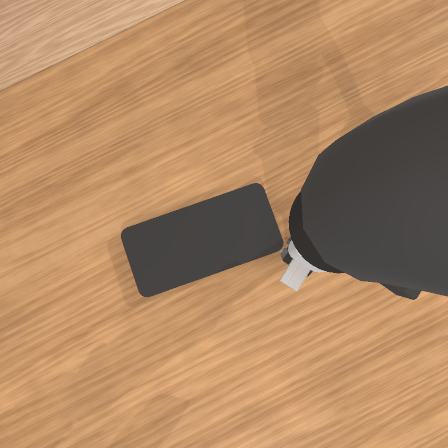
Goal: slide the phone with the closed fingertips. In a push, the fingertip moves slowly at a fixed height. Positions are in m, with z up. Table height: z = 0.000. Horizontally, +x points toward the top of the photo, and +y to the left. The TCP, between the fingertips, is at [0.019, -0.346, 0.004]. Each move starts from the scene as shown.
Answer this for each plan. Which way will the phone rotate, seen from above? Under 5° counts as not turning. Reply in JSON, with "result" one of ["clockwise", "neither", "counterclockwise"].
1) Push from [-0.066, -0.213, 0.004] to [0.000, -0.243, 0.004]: {"result": "clockwise"}
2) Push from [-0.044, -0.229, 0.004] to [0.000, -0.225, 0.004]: {"result": "clockwise"}
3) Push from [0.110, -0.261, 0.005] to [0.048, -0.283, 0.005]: {"result": "clockwise"}
